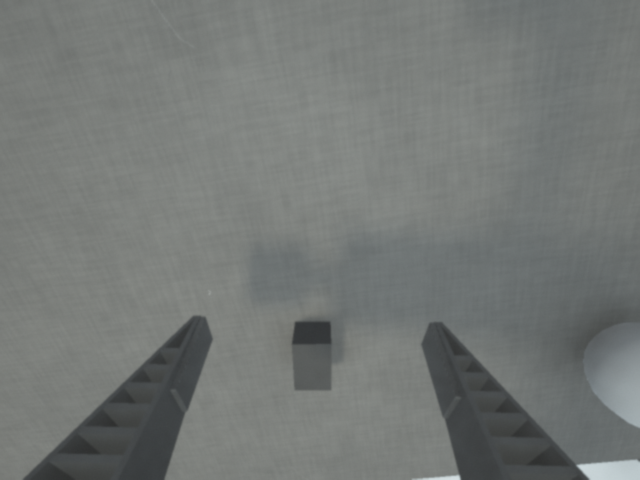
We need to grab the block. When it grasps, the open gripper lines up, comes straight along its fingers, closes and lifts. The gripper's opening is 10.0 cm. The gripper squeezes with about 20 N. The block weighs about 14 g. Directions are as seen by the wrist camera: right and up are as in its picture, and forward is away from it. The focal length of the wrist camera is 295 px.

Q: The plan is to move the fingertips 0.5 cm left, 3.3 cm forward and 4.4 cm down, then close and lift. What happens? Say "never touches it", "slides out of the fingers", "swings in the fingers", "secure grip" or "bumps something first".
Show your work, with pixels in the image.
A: Open fingertips: [223, 386] and [396, 390]
Their height above the table: 2.6 cm
Way in: clear.
Between the pads: nothing. They close 0.3 cm short of it.
Answer: never touches it

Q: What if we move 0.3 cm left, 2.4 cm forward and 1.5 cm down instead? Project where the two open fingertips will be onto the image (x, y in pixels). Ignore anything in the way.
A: [219, 342] and [403, 346]
